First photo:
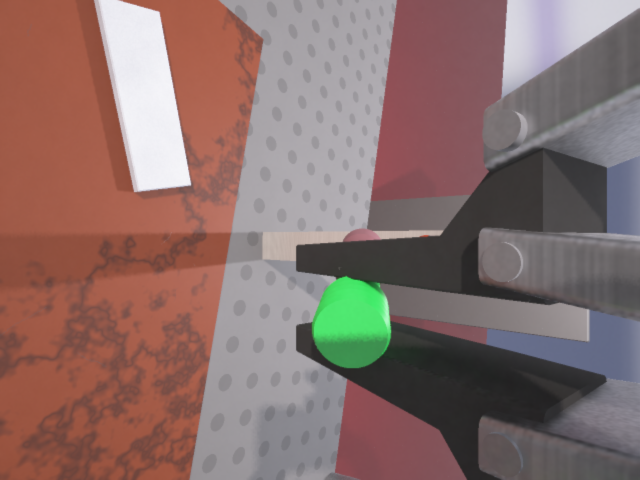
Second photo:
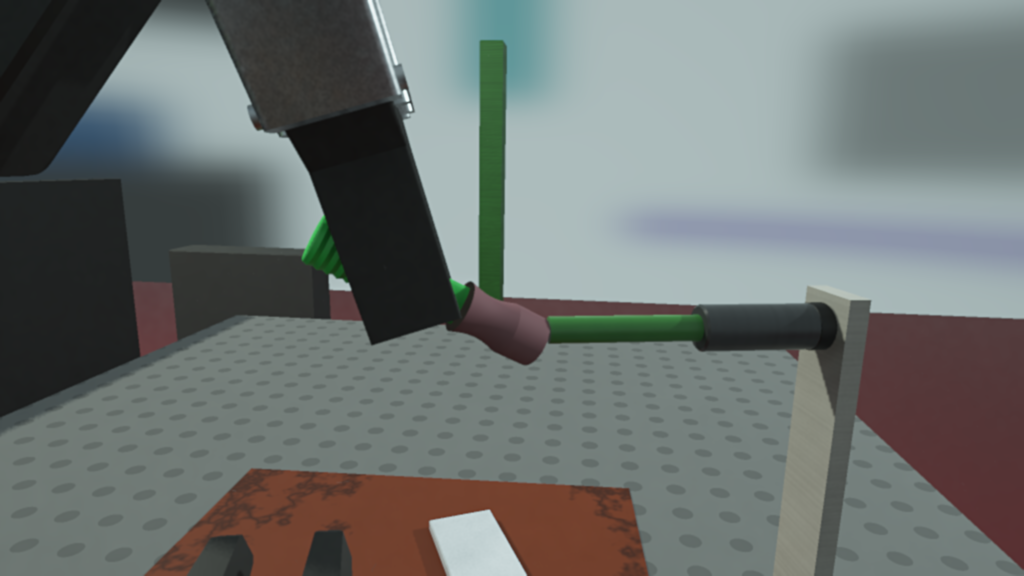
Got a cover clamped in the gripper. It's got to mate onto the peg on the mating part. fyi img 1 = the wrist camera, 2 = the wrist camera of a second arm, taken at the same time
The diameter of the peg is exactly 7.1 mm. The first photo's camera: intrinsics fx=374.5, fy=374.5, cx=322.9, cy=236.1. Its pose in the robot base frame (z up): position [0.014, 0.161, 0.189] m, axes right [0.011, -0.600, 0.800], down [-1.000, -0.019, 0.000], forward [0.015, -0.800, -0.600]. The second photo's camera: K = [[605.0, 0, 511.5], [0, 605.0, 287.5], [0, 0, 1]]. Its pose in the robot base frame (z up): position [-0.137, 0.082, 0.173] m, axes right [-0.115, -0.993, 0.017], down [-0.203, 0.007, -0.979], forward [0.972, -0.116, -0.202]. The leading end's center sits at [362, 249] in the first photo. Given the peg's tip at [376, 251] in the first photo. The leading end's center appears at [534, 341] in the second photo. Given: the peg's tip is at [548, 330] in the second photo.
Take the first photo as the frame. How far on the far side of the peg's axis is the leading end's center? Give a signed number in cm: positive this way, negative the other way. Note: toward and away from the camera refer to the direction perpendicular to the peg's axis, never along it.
0.3
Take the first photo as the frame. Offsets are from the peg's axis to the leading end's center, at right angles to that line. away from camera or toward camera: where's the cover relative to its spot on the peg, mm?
away from camera, 3 mm
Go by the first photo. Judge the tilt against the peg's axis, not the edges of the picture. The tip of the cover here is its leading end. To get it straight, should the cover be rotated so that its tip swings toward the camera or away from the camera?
Toward the camera
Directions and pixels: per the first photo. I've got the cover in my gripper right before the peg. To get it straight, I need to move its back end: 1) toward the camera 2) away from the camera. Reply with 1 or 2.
2
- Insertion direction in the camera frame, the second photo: [0.99, -0.01, 0.12]
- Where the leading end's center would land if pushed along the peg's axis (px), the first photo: [367, 249]
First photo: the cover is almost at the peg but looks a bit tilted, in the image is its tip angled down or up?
its tip is angled up.
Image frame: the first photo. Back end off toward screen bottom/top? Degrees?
Toward screen bottom, 13.3°
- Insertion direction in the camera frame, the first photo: [0.60, 0.02, 0.80]
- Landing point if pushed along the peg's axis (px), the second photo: [547, 341]
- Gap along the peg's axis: 0.4 cm
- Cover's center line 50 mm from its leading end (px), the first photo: [353, 309]
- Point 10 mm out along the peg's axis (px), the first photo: [360, 252]
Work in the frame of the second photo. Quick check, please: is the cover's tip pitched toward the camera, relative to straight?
No
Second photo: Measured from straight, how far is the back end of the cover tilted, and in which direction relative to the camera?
21.5°, toward the camera
